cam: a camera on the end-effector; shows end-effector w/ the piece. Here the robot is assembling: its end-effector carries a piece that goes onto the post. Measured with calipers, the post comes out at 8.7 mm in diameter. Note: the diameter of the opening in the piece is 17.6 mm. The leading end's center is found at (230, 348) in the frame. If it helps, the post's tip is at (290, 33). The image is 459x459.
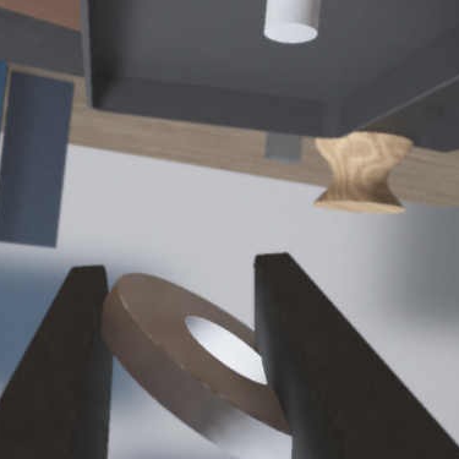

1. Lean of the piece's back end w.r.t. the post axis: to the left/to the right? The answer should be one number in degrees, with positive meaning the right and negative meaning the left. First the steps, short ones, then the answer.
Leading end at (230, 348)
10 mm back along its center line: (196, 396)
If it were straight, that would be at (224, 410)
The difference has a component of 29.4 px to the left
At about 6.15 px/mm, that's 29.4 / 6.15 = 4.8 mm
Its back end leans asin(4.8 / 10) = 29° that way, so its leading end points to the right
So: -29

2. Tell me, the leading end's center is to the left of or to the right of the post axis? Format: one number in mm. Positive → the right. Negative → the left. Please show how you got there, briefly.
Leading end at (230, 348), post at (290, 33)
Gap along the axis ≈ 53.0 mm
Pushed straight on, it lands at (260, 30)
Its miss has a component of 30.1 px to the left
Scale that way ≈ 6.07 px/mm
Offset = 30.1 / 6.07 = 5.0 mm
So: -5.0

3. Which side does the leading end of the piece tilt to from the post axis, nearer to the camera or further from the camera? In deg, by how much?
Nearer, 10°

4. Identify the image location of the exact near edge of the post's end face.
(292, 23)

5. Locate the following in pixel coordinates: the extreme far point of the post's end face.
(289, 42)

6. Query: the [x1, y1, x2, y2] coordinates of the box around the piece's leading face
[117, 271, 343, 443]

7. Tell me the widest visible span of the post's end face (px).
53 px

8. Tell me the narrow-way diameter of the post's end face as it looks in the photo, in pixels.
19 px

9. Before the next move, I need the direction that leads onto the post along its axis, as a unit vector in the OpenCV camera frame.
[0.10, -0.99, 0.06]

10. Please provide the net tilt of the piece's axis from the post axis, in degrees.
30°
